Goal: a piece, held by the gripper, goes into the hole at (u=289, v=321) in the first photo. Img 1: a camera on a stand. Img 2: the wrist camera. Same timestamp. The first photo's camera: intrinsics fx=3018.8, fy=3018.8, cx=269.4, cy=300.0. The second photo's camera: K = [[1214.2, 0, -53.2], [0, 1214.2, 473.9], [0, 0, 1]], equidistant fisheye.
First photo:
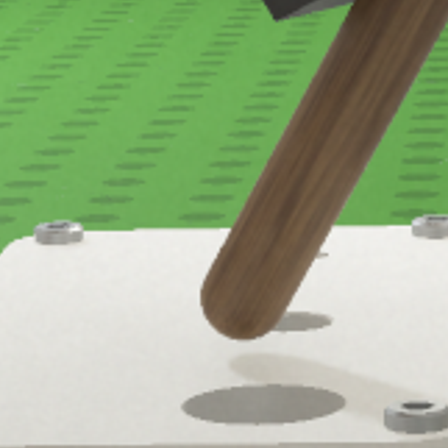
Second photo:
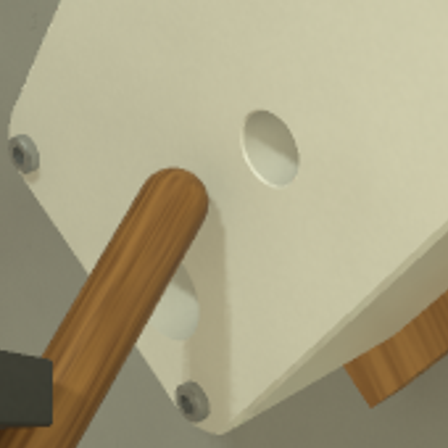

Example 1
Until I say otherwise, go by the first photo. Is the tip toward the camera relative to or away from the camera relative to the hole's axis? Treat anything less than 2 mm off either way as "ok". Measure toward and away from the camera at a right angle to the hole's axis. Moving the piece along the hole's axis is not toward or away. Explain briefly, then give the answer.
The first photo: tip at [225, 331], hole at [289, 321]
The second photo: tip at [188, 176], hole at [268, 149]
Let g be the gap along the axis, d the offset away from the first photo's camera, and s the offset to the right in the first photo
s ≈ -5.6 mm
In the first photo it looks -0.6 mm out along the axis: 0.98 g + 0.22 d = -0.6
In the second photo it looks 9.0 mm out along the axis: 0.76 g - 0.58 d - 0.27 s = 9.0
Solving: g = 1.8 mm, d = -10.6 mm
=> toward

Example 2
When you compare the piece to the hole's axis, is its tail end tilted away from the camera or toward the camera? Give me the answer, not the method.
toward

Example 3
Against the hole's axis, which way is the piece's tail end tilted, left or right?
right
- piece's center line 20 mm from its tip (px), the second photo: [101, 328]
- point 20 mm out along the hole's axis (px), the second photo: [112, 215]
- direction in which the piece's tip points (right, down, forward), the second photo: [0.50, -0.84, 0.19]
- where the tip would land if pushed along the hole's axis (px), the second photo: [200, 171]
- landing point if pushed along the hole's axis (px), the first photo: [225, 350]
